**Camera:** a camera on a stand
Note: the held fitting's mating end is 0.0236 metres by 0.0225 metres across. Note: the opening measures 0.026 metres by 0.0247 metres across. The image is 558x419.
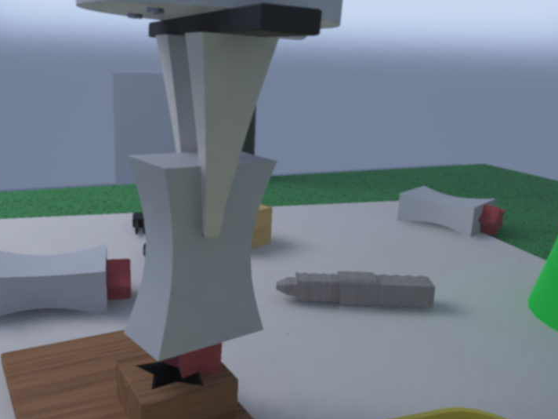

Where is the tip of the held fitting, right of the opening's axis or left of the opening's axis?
right
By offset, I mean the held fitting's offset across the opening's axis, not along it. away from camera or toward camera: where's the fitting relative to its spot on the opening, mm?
away from camera, 3.4 mm
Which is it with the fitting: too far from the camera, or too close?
Too far from the camera, 3.4 mm.
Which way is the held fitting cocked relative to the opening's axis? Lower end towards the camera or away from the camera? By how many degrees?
0 degrees
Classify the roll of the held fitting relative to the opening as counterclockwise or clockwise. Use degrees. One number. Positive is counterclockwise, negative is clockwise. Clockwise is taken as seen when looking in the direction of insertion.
10
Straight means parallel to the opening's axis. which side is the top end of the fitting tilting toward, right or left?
right
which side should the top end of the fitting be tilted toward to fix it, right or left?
left
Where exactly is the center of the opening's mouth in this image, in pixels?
[175, 369]
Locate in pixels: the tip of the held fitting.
[193, 363]
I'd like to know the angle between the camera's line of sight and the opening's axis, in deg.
60 degrees
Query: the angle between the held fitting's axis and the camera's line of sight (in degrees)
61 degrees
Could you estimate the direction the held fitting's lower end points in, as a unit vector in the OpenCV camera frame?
[-0.07, 0.97, 0.24]
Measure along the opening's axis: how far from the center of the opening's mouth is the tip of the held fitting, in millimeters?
0.6 mm
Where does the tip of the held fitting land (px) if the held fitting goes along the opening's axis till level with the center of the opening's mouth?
[193, 364]
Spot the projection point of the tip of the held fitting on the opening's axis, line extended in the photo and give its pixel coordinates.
[175, 368]
